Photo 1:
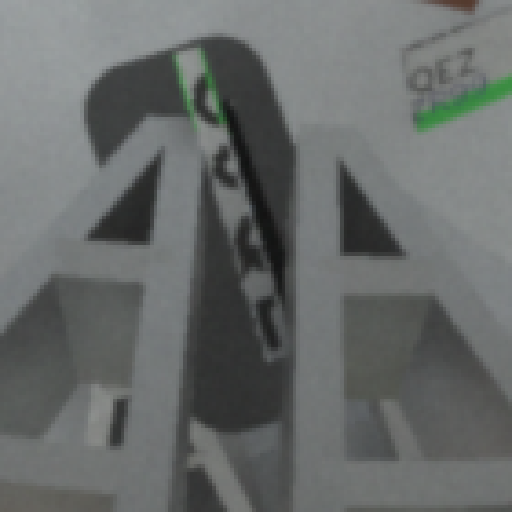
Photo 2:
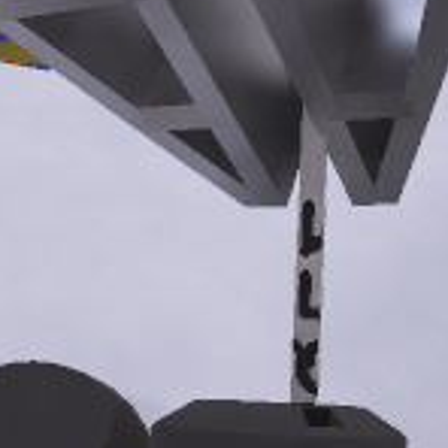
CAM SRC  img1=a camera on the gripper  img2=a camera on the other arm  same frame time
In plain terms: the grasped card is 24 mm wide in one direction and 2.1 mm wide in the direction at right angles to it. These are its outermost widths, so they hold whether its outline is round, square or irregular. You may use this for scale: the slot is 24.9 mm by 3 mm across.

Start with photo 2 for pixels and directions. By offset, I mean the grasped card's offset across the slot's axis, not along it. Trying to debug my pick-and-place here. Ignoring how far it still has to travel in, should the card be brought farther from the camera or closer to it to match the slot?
Closer

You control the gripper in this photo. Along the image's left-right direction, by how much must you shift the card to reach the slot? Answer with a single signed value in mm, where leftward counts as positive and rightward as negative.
-1 mm

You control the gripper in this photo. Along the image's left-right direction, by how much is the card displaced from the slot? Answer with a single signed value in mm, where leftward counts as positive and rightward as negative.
+1 mm
